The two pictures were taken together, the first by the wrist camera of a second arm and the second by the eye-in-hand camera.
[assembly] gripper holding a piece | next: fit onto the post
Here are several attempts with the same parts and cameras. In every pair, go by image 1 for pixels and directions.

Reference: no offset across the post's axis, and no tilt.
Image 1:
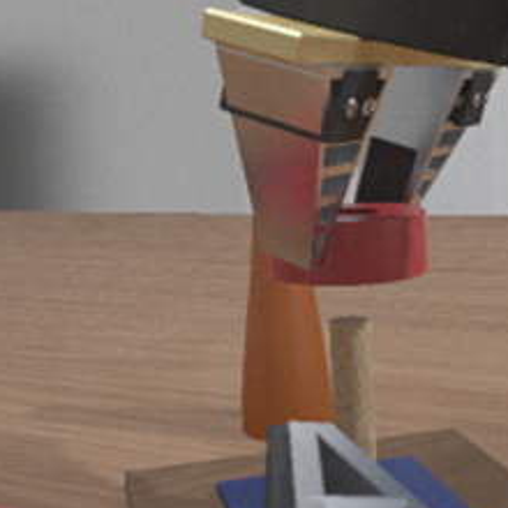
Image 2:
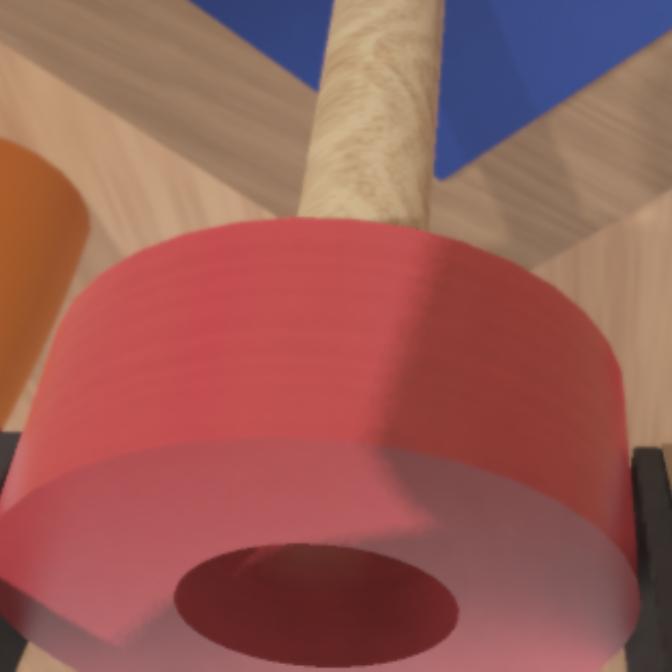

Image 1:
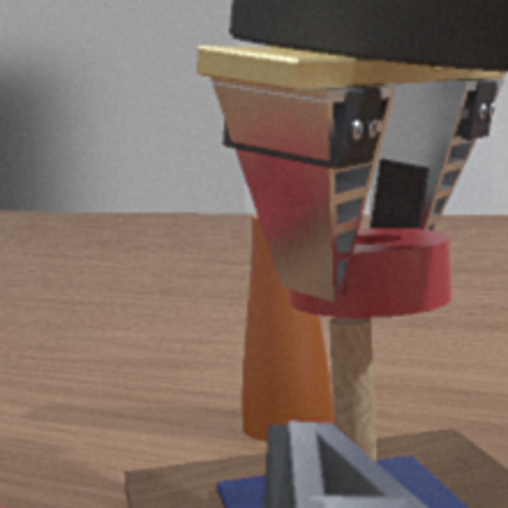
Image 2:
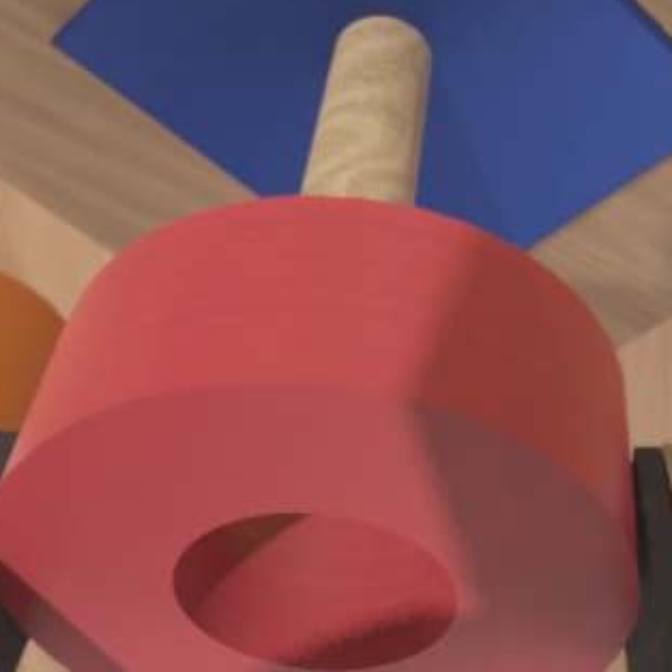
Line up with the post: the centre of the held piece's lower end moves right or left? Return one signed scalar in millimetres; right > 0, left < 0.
-5

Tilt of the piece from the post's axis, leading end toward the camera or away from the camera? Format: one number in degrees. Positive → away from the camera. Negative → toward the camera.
0

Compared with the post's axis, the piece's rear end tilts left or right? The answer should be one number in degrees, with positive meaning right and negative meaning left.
0
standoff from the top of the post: 7 mm

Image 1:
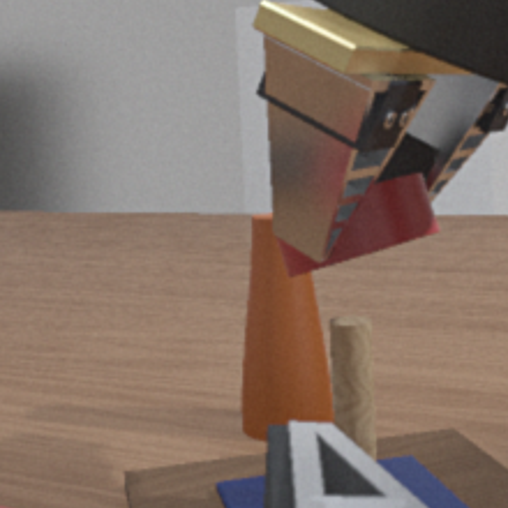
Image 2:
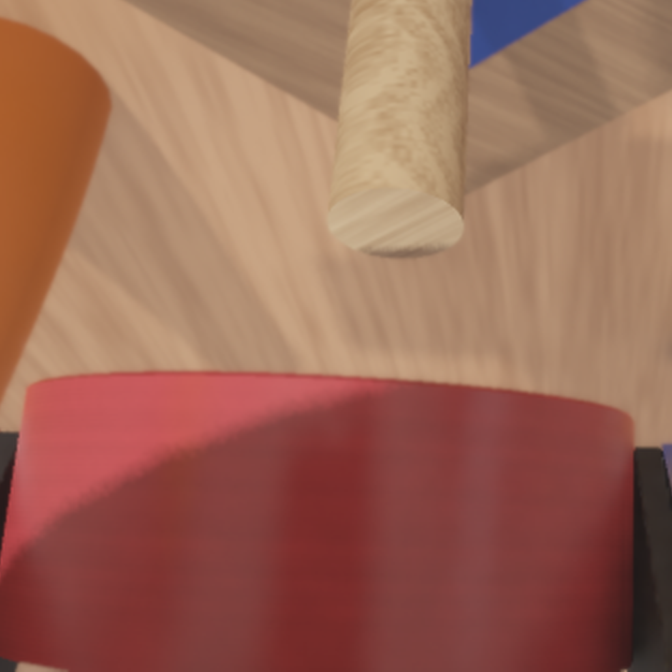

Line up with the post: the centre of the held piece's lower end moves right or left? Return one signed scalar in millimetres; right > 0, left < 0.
-4

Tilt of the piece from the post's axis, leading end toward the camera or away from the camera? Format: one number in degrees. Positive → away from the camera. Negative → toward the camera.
-9

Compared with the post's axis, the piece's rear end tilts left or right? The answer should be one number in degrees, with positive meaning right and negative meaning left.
-15
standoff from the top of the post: 18 mm

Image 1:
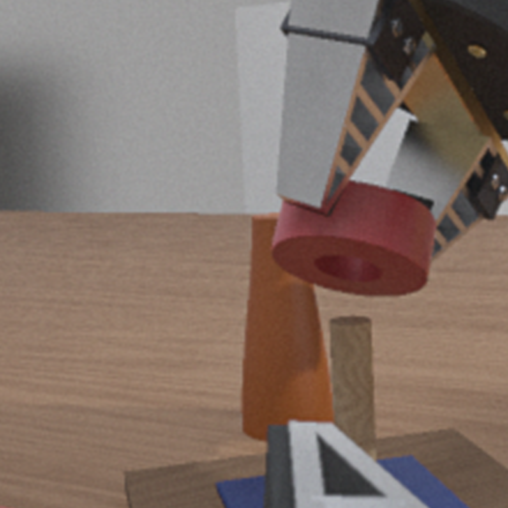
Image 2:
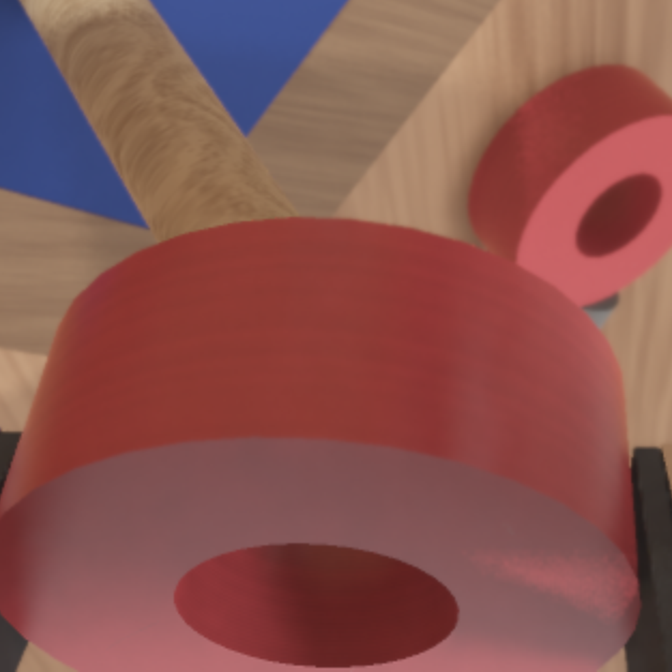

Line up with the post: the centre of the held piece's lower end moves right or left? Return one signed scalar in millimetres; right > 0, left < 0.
0

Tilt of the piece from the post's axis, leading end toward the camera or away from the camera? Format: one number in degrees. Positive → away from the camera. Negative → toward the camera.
-31

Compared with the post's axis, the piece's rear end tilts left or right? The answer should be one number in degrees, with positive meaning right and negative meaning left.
+12
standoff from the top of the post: 15 mm

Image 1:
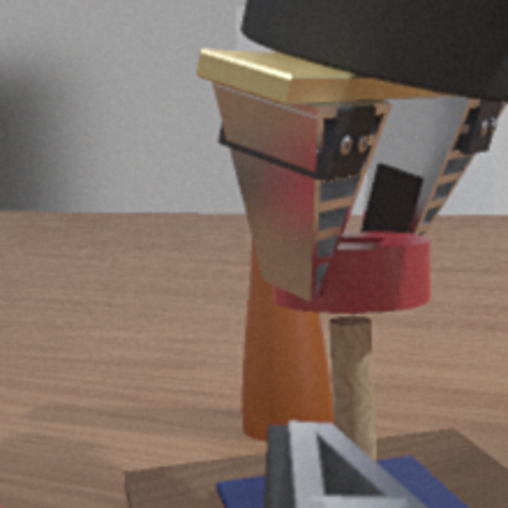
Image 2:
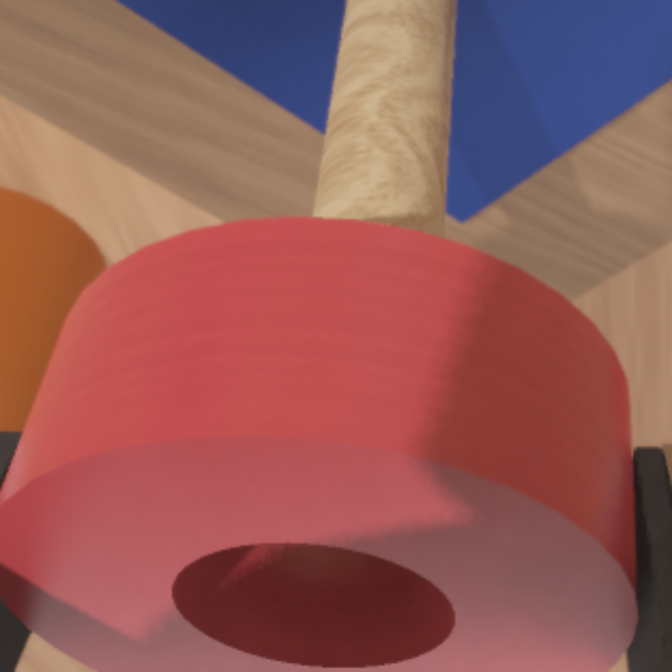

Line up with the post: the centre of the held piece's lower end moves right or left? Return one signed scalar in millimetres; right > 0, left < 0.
-1

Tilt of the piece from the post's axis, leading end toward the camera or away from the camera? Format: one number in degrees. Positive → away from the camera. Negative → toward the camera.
-2

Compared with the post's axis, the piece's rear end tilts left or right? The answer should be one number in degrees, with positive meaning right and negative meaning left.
+1
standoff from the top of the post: 6 mm

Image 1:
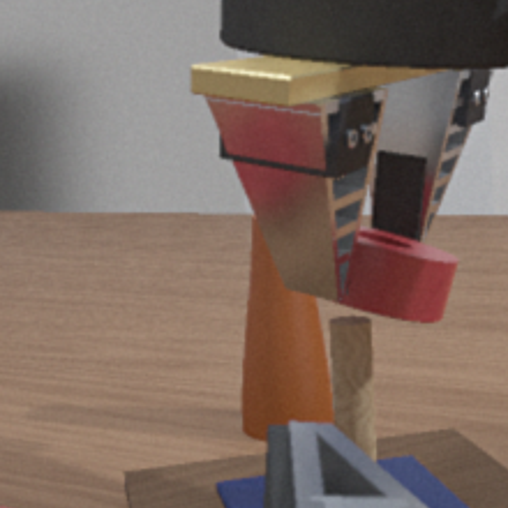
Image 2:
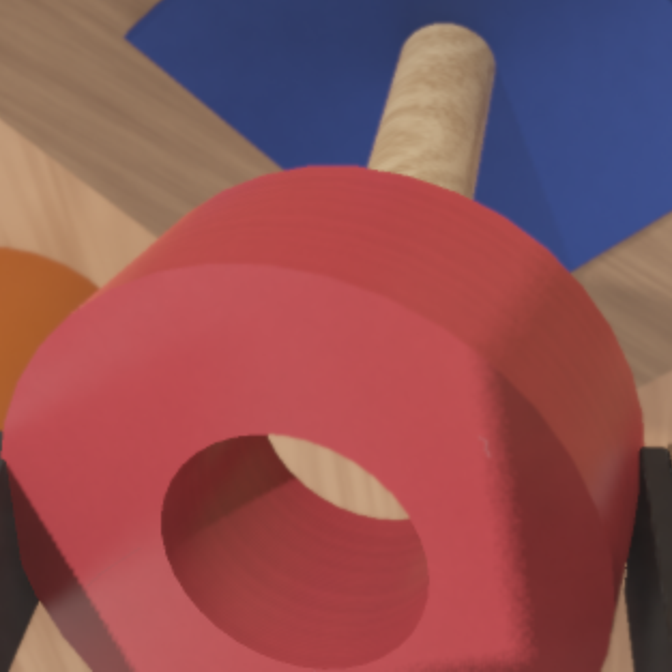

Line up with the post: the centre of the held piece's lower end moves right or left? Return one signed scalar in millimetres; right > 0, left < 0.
-4

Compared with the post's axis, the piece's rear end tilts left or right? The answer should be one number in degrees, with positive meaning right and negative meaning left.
+17
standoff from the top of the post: 7 mm
